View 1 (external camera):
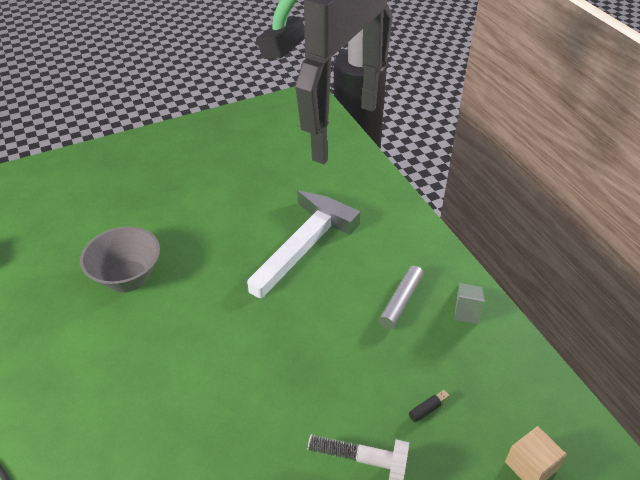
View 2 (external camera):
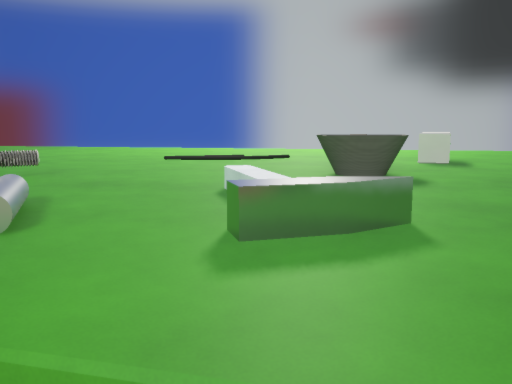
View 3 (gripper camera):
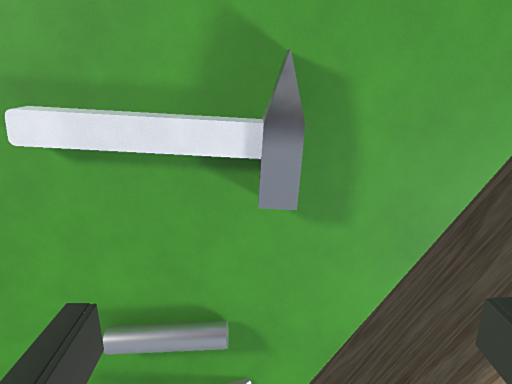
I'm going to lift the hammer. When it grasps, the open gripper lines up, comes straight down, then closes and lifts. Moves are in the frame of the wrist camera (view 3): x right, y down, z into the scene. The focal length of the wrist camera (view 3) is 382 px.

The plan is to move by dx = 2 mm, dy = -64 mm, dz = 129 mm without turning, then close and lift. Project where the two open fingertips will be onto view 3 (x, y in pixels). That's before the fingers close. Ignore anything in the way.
(190, 146) and (360, 145)

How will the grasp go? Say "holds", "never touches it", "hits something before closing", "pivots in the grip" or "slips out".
hits something before closing
